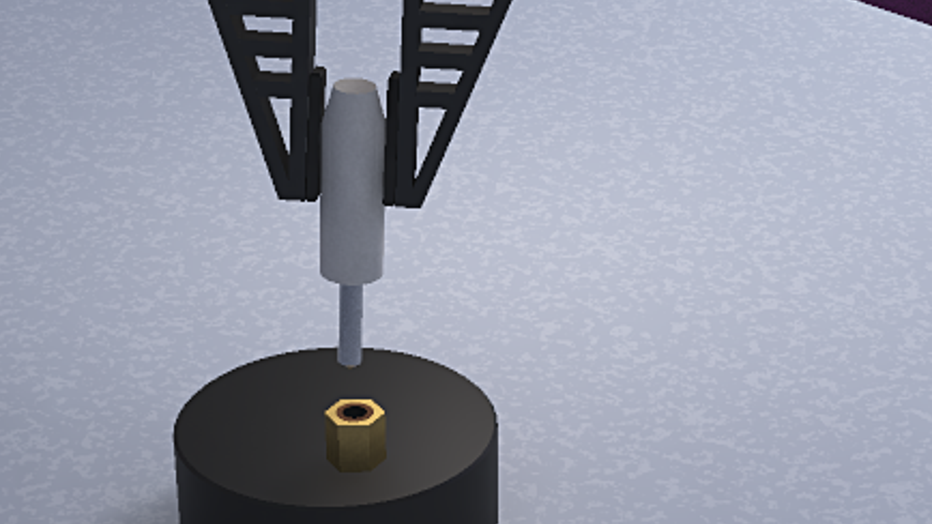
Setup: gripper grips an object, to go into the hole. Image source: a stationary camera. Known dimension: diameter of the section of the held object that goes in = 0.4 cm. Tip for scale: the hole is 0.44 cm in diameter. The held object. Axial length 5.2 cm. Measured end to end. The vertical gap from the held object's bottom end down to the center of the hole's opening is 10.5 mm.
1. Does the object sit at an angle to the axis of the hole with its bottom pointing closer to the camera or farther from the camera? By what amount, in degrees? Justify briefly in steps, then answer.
Bottom at [349, 364]
50 mm back along its center line: [354, 98]
If it were straight, that would be at [339, 101]
The difference has a component of 3.3 px farther from the camera
At about 2.44 px/mm, that's 3.3 / 2.44 = 1.4 mm
Its rear end leans asin(1.4 / 50) = 2° that way, so its bottom points closer to the camera
Final answer: 2° closer

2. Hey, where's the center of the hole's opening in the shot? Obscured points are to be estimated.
[354, 412]

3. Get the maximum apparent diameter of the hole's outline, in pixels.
25

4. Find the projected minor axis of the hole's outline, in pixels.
12

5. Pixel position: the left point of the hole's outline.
[342, 412]

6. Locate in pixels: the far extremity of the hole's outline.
[354, 406]

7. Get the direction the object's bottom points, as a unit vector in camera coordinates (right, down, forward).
[-0.09, 0.88, 0.47]

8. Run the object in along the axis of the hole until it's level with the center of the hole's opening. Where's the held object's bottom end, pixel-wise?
[351, 415]

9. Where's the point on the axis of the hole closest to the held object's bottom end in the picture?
[352, 360]
